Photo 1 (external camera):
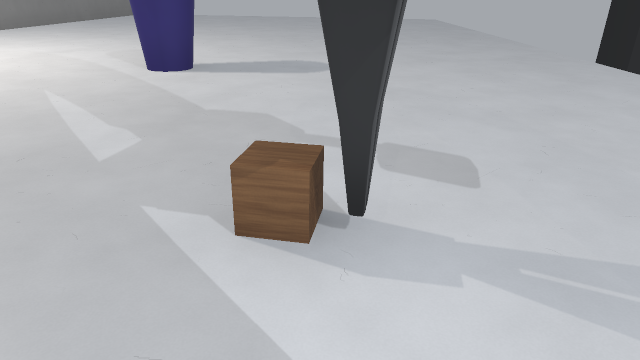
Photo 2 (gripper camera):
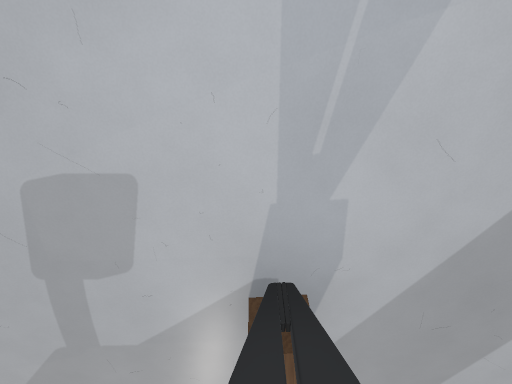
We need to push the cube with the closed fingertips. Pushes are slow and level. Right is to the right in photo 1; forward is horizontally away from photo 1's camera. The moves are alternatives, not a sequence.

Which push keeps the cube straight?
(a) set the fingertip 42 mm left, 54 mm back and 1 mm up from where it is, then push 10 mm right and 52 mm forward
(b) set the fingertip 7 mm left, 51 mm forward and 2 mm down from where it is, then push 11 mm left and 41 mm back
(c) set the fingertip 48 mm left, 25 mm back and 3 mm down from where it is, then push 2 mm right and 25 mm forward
(a)

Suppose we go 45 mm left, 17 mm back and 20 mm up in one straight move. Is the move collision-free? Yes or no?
No

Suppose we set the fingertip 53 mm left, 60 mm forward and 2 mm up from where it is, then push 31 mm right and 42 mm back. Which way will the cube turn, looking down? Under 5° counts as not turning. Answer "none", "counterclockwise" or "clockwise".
clockwise

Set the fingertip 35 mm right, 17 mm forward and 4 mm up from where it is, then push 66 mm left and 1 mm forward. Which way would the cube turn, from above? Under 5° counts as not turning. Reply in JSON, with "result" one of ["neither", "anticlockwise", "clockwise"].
{"result": "anticlockwise"}

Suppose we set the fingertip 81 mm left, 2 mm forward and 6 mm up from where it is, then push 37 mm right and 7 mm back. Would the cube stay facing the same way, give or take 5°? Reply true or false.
false

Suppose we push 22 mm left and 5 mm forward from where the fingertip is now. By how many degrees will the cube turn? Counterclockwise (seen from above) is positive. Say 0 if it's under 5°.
0
